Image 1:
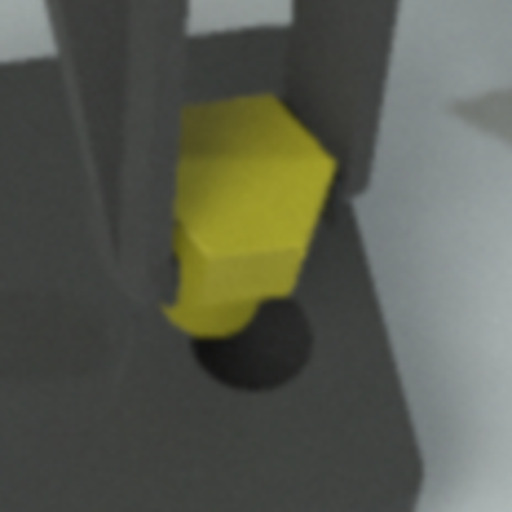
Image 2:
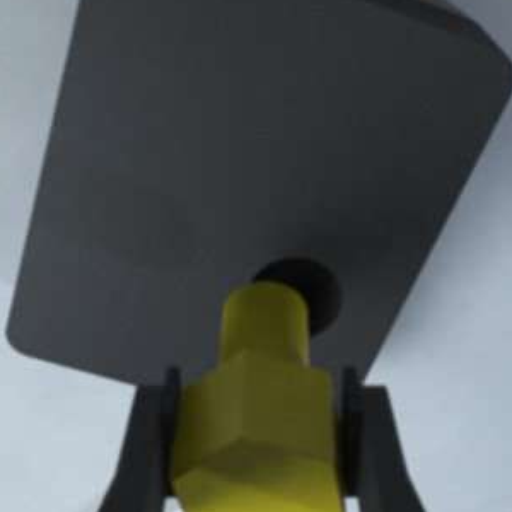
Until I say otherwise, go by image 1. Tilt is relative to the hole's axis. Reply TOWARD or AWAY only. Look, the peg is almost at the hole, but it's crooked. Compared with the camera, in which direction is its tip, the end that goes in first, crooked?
AWAY
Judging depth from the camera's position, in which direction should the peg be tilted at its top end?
Away from the camera's position
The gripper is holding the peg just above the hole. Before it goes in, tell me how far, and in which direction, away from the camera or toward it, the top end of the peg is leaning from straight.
7 degrees, toward the camera
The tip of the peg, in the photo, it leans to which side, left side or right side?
left
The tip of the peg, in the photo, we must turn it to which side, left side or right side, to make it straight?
right
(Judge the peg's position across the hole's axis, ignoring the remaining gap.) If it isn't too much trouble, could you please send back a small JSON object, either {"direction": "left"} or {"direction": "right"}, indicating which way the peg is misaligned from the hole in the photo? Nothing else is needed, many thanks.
{"direction": "left"}
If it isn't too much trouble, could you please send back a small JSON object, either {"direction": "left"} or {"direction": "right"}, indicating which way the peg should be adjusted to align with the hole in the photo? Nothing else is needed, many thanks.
{"direction": "right"}
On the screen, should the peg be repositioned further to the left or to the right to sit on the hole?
It should be repositioned further to the right.
